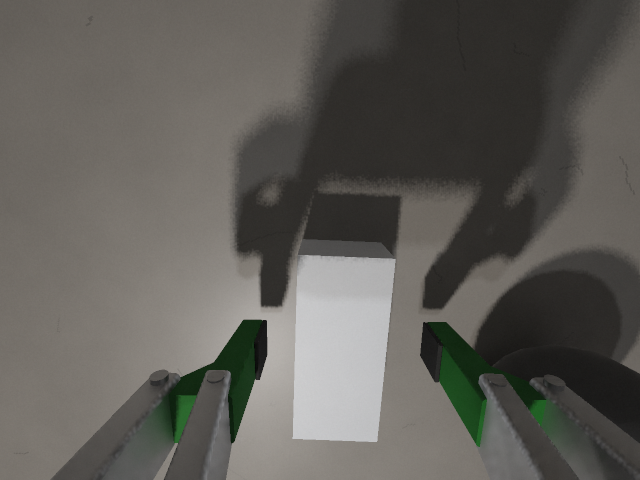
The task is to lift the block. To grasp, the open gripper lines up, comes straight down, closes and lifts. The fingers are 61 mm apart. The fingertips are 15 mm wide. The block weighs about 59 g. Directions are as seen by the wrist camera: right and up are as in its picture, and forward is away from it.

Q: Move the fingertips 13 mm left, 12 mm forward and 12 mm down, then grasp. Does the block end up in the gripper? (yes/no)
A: yes

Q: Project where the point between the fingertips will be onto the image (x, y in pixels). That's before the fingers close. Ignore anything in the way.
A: (313, 356)

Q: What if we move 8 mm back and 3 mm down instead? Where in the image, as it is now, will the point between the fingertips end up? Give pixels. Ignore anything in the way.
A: (346, 352)

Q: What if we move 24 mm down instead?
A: (344, 397)

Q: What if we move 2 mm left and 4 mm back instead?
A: (338, 341)
